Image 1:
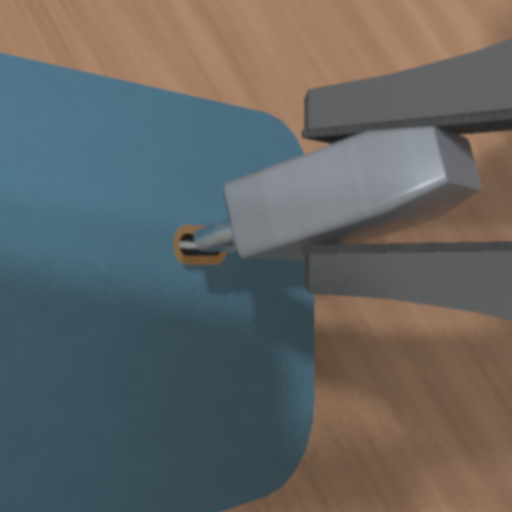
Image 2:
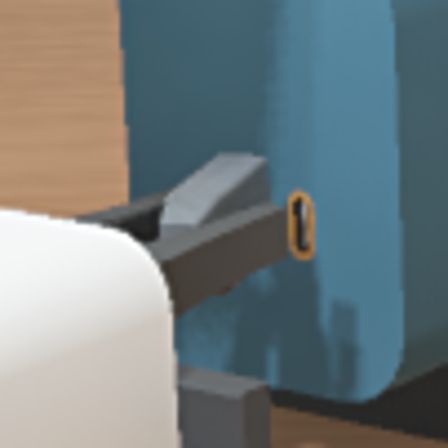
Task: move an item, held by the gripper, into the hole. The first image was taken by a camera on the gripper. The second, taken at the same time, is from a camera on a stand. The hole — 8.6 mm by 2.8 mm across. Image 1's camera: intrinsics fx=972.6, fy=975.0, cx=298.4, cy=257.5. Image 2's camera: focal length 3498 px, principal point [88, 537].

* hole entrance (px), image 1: [201, 245]
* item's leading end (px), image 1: [213, 241]
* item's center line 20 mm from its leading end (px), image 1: [365, 190]
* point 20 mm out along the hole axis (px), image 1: [336, 242]
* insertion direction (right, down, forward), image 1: [-0.83, 0.01, 0.55]
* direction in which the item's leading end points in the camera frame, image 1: [-0.84, 0.26, 0.47]
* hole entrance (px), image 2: [301, 225]
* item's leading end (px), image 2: [266, 187]
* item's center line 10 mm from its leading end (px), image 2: [239, 210]
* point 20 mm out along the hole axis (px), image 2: [218, 258]
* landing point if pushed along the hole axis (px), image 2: [300, 174]
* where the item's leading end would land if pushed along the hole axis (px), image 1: [159, 242]

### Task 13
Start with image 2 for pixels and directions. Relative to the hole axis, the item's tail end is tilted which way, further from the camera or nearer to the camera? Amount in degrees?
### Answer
nearer, 12°

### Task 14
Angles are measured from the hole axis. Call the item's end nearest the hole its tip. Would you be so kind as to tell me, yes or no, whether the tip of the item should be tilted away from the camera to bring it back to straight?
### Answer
No

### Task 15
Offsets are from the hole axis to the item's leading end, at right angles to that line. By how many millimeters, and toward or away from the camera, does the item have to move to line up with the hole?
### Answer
3.3 mm away from the camera.

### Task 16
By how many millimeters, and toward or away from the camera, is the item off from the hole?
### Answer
3.3 mm toward the camera.

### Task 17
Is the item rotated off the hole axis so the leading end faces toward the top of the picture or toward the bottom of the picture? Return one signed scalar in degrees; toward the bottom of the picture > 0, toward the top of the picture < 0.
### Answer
-10

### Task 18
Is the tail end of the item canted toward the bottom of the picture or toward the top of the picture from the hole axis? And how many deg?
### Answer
down, 10°

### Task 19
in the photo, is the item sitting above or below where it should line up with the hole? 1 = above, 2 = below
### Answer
1

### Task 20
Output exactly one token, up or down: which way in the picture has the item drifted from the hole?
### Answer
up

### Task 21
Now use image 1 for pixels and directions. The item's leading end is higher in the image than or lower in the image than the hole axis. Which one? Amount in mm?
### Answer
higher, 0.4 mm

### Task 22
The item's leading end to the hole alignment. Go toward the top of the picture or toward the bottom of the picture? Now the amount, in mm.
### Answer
down, 0.4 mm

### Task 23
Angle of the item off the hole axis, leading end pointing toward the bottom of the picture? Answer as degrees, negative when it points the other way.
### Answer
15

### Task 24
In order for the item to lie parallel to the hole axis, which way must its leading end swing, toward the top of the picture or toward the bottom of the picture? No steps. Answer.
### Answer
up

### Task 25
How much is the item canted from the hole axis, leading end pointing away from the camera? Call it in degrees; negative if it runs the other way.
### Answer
-5

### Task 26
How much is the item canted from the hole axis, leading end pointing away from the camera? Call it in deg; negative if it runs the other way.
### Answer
-5
